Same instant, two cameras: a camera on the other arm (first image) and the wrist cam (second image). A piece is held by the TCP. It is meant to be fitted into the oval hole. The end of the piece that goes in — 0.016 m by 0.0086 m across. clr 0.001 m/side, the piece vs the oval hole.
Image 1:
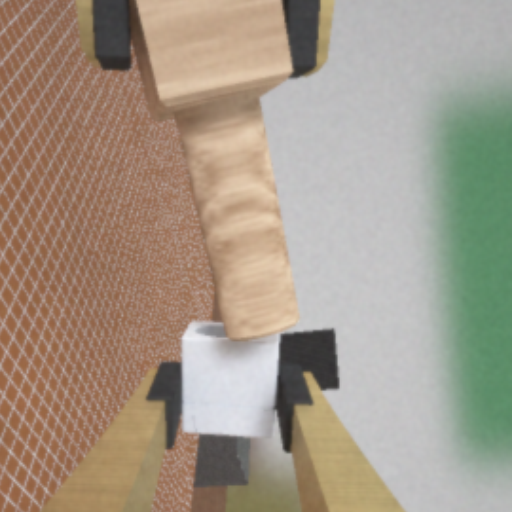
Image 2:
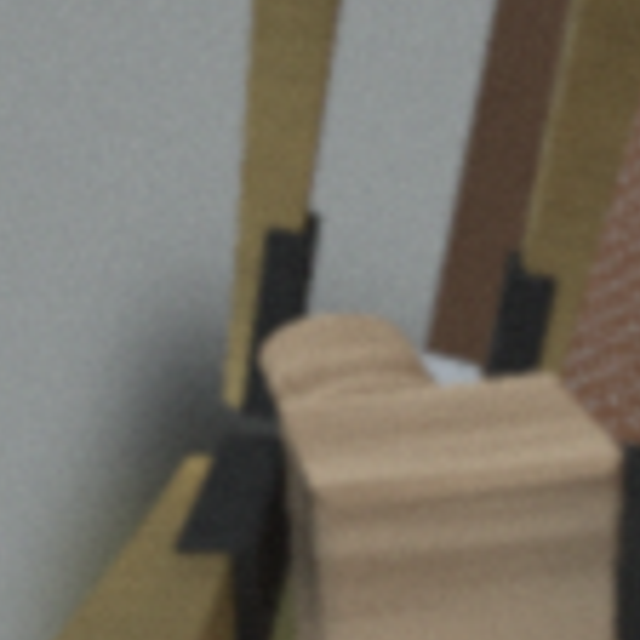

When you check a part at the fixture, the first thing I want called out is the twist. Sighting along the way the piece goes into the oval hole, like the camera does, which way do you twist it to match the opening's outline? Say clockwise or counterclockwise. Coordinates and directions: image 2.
clockwise

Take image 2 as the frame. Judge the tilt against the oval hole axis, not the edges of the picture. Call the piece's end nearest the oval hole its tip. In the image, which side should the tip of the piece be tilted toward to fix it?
Right

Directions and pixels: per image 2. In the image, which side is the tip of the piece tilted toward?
Left

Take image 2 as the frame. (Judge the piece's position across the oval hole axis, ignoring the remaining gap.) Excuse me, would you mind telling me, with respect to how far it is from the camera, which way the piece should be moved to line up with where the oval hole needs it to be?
Farther from the camera

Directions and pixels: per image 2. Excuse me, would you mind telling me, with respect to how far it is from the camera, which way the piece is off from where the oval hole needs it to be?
Too near the camera

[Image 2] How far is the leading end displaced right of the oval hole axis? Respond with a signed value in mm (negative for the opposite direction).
-7.0

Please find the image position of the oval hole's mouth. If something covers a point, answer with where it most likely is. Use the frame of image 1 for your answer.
[232, 330]

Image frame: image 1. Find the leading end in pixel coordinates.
[264, 332]

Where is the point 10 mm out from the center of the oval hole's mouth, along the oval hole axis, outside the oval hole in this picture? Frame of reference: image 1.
[233, 288]

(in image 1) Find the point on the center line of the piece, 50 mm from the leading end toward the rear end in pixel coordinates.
[209, 69]

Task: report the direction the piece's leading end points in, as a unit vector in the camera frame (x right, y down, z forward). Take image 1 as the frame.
[0.22, 0.92, 0.33]

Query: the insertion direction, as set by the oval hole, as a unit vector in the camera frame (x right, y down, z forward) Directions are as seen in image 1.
[-0.02, 0.94, 0.34]

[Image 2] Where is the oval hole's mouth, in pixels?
[375, 460]

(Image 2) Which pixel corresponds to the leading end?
[333, 348]

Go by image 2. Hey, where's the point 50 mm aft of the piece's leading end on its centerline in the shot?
[434, 537]

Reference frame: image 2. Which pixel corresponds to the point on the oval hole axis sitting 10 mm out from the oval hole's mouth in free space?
[370, 491]

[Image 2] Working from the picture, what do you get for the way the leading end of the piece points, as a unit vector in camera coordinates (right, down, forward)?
[-0.21, -0.37, 0.90]

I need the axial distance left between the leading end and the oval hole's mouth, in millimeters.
3.9 mm

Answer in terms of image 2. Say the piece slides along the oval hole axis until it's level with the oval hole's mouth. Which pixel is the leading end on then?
[335, 339]

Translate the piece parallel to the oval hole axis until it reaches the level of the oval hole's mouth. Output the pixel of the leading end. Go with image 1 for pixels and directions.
[263, 350]

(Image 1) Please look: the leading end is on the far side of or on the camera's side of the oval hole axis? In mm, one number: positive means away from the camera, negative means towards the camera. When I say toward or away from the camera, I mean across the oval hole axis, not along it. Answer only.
-13.0

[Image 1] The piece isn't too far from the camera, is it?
No, it isn't.
